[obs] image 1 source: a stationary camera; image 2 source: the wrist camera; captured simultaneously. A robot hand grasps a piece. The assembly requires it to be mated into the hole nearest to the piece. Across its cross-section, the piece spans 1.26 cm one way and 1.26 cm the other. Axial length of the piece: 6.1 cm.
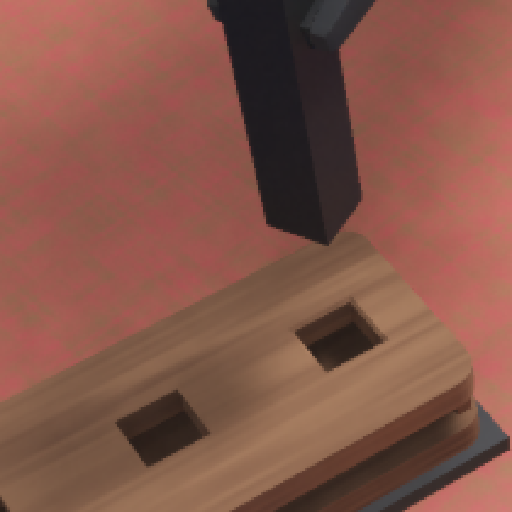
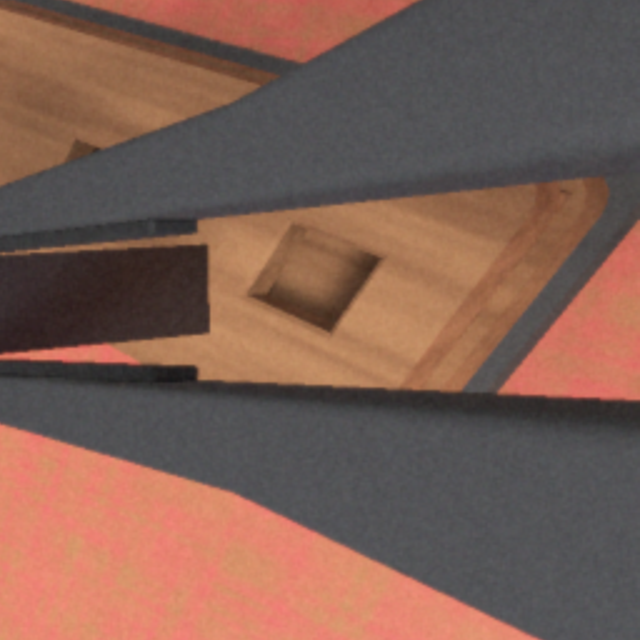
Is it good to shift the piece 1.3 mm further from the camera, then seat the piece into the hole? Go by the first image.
Not yet. Turn the piece 30 degrees clockwise, as seen from its back end. Then make that move, and guide it straight in.

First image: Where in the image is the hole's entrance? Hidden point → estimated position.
(337, 334)

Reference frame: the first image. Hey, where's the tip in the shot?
(314, 212)

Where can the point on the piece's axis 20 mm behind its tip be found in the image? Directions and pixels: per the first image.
(299, 130)

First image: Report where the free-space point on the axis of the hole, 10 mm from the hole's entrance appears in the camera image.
(330, 299)

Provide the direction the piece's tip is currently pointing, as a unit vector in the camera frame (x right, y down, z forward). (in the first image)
[0.04, 0.60, 0.80]

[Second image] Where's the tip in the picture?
(160, 290)

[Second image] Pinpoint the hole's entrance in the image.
(307, 277)

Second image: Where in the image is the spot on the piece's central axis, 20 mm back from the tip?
(66, 297)

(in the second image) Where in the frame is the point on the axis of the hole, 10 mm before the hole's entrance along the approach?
(269, 279)

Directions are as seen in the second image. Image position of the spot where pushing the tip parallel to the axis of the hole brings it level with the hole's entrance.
(301, 284)

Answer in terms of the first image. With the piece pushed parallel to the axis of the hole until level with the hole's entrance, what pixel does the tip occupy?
(340, 338)

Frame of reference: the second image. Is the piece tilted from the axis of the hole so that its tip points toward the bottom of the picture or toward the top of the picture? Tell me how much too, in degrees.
1 degree up

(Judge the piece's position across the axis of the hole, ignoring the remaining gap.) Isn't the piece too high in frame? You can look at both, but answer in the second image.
No

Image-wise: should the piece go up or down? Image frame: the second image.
Up
